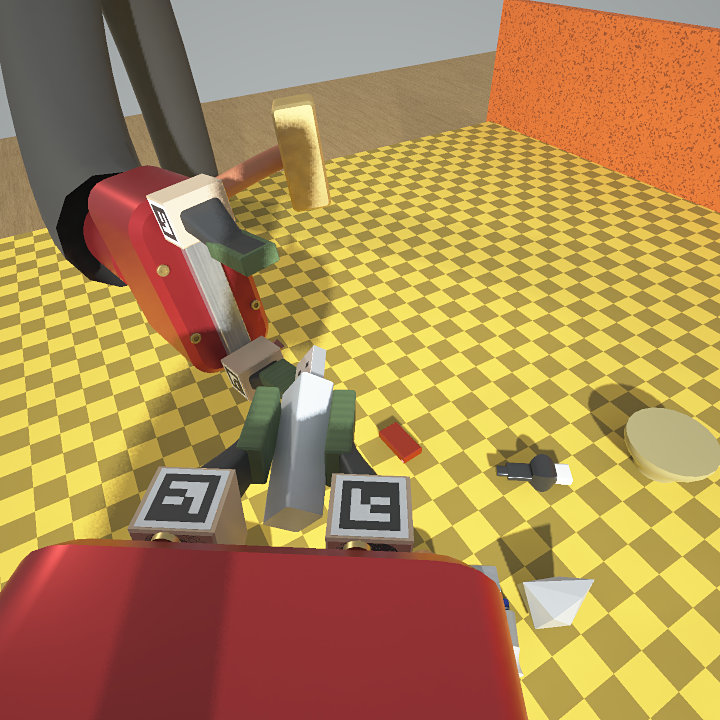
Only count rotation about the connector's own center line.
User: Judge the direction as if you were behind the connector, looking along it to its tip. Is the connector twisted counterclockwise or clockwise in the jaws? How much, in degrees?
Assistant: 32 degrees clockwise
